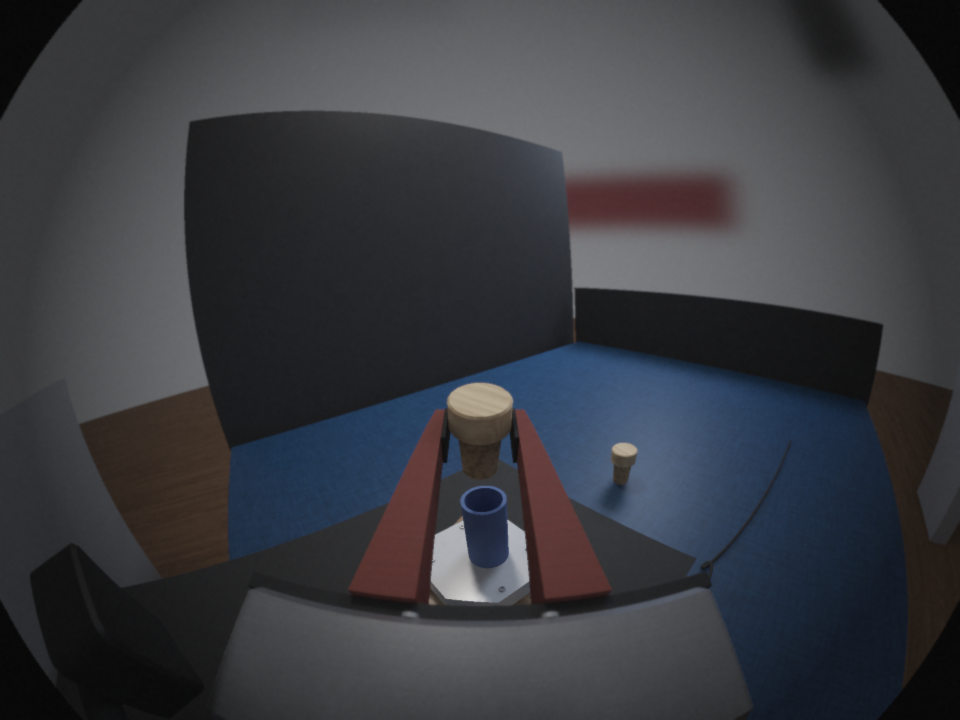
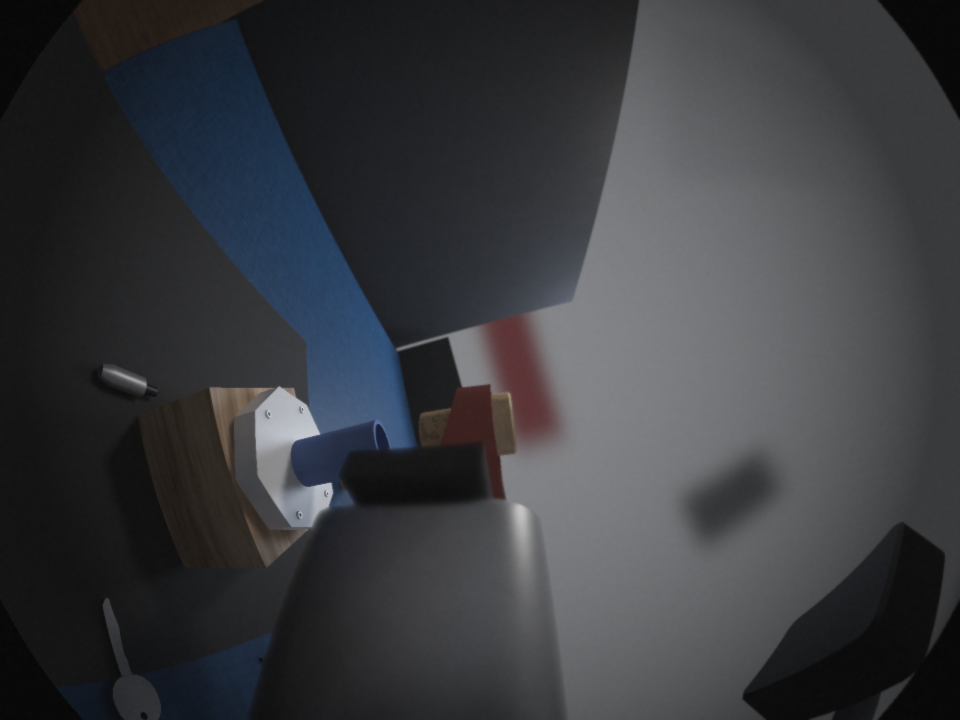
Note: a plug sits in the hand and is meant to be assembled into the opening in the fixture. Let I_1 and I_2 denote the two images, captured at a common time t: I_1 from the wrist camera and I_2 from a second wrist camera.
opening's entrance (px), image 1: (483, 499)
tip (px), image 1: (480, 467)
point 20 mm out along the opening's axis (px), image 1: (480, 470)
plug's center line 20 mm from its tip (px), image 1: (480, 437)
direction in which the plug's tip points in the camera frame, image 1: [0.00, 0.89, 0.45]
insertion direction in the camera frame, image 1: [0.08, 0.96, 0.27]
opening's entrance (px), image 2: (383, 444)
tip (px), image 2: (424, 431)
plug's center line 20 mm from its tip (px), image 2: (465, 428)
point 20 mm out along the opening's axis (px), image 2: (422, 434)
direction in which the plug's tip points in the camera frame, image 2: [-0.99, 0.12, 0.06]
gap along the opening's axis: 20.9 mm
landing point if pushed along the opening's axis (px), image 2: (383, 442)
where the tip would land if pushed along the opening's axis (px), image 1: (482, 497)
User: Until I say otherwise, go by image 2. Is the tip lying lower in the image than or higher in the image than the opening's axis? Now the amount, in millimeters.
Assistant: higher, 1.1 mm
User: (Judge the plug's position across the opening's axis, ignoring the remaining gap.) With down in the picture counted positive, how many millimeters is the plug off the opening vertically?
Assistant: -1.1 mm
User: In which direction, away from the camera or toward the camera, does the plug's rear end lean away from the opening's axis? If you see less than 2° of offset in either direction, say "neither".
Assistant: toward
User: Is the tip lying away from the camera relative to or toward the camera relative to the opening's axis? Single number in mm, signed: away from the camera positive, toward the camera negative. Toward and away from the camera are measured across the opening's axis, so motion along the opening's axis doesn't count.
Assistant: +1.0
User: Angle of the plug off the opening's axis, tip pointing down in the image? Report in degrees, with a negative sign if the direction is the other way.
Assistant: -9.8
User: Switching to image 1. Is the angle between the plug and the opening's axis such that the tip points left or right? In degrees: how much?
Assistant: left, 3.7°
